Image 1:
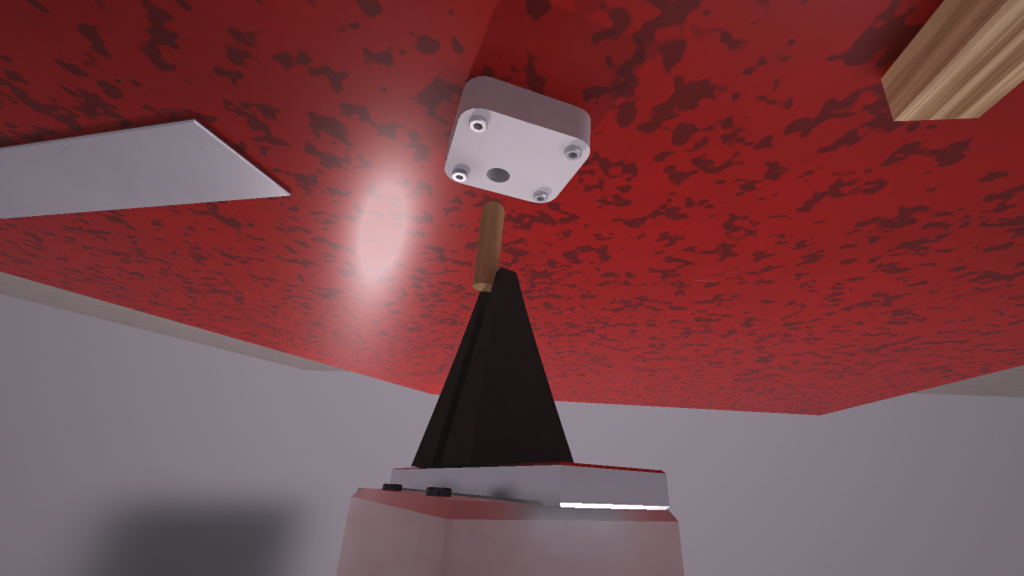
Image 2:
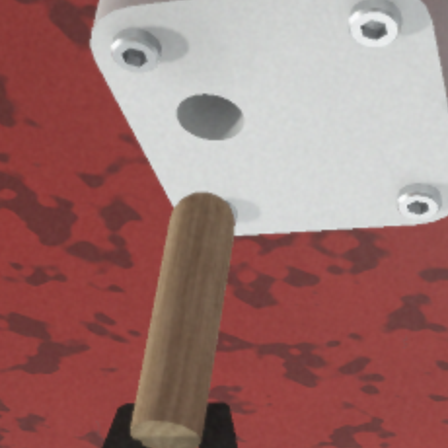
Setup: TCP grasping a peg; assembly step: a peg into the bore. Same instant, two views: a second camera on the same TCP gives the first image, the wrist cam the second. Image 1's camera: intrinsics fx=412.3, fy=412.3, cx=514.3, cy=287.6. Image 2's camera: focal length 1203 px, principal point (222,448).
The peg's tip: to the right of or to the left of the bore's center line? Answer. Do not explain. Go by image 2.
Right

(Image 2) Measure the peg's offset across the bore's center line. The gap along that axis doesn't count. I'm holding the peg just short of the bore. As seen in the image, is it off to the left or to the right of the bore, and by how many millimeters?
To the right, 1.2 mm

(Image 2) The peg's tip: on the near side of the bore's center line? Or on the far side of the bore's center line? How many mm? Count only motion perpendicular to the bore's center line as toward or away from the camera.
Near side, 1.1 mm

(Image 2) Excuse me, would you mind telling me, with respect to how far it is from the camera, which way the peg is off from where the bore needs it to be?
Too near the camera
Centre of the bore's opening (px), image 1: (498,175)
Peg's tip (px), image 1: (494,203)
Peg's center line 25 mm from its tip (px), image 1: (485,274)
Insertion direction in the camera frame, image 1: [0.08, -0.93, 0.35]
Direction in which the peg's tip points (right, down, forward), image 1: [0.08, -0.93, 0.35]
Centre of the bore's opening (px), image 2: (210,117)
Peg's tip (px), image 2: (207,198)
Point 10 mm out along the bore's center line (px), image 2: (197,188)
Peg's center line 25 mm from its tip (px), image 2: (172,399)
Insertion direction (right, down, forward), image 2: [0.14, -0.90, 0.41]
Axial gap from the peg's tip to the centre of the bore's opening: 12.0 mm
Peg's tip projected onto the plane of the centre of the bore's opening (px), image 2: (221,113)
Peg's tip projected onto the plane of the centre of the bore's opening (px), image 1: (497,172)

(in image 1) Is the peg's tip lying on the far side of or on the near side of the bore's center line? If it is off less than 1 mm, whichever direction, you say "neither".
Near side

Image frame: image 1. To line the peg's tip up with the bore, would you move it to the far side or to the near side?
Far side
